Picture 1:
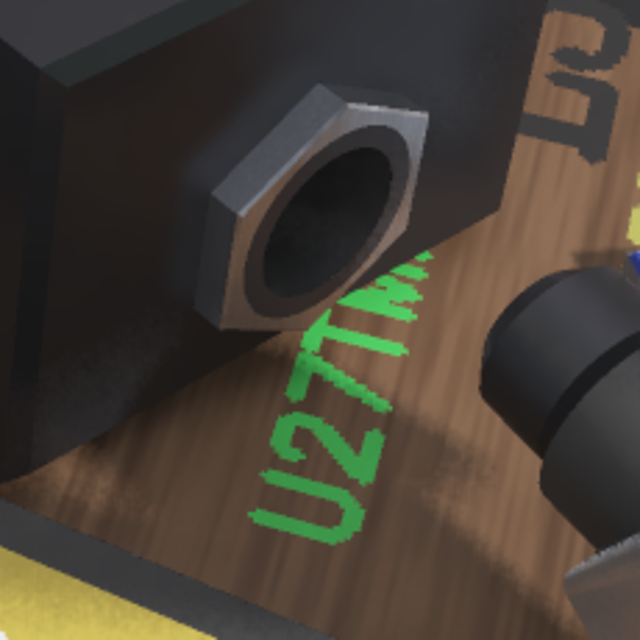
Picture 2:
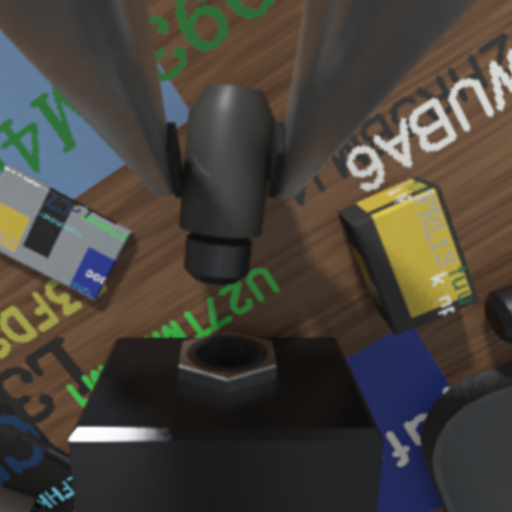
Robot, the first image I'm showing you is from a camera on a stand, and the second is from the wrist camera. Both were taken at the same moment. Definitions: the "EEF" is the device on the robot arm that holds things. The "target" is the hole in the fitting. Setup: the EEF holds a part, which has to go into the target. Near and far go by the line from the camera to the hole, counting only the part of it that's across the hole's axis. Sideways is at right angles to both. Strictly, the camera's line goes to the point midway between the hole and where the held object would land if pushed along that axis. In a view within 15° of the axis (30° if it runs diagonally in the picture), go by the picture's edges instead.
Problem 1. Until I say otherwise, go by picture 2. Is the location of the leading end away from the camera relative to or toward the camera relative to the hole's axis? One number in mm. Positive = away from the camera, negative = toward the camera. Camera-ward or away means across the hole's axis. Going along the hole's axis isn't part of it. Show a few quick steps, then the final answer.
Picture 2: leading end at (215, 278), hole at (227, 352)
Picture 1: leading end at (533, 319), hole at (327, 222)
Let g be the gap along the axis, d the offset away from picture 2's camera, and s the offset to the right in picture 2
s ≈ -3.4 mm
In picture 2 it looks 20.4 mm out along the axis: 0.89 g + 0.45 d + 0.01 s = 20.4
In picture 1 it looks -4.8 mm across the axis (down is positive): 0.67 d + 0.74 s = -4.8
Solving: g = 24.7 mm, d = -3.4 mm
Answer: -3.4

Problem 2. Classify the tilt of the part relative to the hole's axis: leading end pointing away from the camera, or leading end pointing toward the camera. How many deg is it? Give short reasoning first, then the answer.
If it were straight, the part would be seen about 71° from end-on
It's seen about 75° from end-on
Its back end leans 75 - 71 = 4° away from the camera, so its leading end points toward the camera
Answer: 4 degrees toward

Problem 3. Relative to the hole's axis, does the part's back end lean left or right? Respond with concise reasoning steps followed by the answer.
Leading end at (215, 278)
50 mm back along its center line: (234, 93)
If it were straight, that would be at (214, 91)
The difference has a component of 20.2 px right
At about 3.89 px/mm, that's 20.2 / 3.89 = 5.2 mm
Its back end leans asin(5.2 / 50) = 6° that way, so its leading end points left
Answer: Right

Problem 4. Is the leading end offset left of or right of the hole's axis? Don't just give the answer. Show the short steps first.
Leading end at (215, 278), hole at (227, 352)
Gap along the axis ≈ 24.5 mm
Pushed straight in, it lands at (215, 357)
Its miss has a component of 11.5 px left
Scale that way ≈ 3.37 px/mm
Offset = 11.5 / 3.37 = 3.4 mm
Answer: Left
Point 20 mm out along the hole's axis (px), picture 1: (470, 331)
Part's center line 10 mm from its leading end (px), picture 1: (604, 387)
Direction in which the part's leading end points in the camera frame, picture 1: [-0.49, -0.58, 0.65]
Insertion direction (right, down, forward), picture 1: [-0.58, -0.49, 0.65]
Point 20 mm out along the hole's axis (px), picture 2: (227, 289)
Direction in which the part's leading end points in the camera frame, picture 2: [-0.10, 0.97, 0.21]
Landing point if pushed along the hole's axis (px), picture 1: (354, 186)
